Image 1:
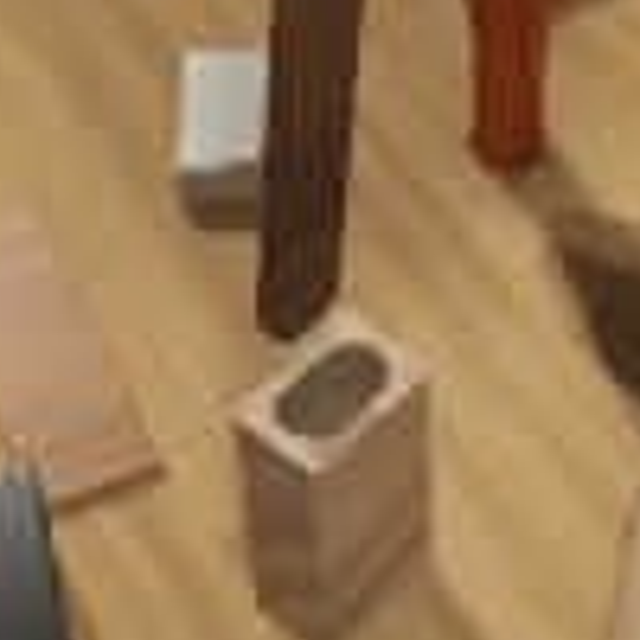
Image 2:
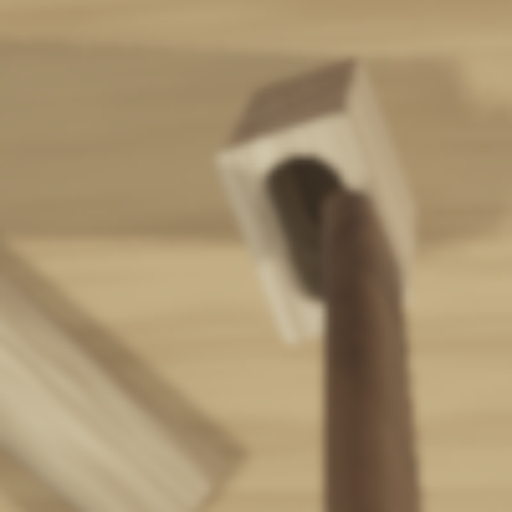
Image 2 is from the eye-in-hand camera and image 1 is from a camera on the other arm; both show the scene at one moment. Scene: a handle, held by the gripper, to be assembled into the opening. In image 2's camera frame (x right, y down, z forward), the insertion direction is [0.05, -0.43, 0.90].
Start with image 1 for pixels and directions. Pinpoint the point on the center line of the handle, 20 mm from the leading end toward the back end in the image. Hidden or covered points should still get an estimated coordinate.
[304, 208]

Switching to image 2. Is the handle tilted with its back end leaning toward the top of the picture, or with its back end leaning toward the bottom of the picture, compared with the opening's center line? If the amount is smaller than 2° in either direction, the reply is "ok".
Down

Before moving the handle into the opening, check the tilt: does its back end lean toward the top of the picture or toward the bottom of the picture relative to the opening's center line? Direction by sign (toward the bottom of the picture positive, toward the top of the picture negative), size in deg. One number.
8

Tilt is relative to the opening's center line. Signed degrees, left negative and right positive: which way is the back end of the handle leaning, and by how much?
+3°

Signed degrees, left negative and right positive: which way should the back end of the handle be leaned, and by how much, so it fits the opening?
-3°

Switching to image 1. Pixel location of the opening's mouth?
[331, 390]

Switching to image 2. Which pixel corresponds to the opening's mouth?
[314, 230]

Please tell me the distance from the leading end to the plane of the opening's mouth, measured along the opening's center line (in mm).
8

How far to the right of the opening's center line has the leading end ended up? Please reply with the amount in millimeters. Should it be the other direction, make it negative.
5

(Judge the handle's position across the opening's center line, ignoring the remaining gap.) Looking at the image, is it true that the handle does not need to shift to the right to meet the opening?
Yes

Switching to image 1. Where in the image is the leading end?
[296, 327]

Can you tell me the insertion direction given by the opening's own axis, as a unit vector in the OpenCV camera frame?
[-0.02, 0.66, 0.75]

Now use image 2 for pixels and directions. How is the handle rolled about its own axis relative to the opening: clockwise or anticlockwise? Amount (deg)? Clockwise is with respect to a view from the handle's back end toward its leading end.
1° anticlockwise

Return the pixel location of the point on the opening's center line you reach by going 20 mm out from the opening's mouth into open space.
[303, 275]

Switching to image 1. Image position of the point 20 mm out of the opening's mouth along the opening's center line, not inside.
[325, 288]

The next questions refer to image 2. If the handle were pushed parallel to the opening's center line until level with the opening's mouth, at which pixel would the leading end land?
[364, 214]

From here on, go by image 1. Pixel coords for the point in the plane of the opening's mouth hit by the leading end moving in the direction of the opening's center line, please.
[299, 367]

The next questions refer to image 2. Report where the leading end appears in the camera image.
[362, 231]

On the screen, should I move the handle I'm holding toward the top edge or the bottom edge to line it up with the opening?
bottom

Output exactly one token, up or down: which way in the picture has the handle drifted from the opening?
up

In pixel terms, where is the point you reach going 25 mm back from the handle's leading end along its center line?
[366, 326]

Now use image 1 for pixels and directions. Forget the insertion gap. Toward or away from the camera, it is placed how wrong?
Too far away from the camera

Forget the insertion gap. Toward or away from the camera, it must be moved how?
Toward the camera
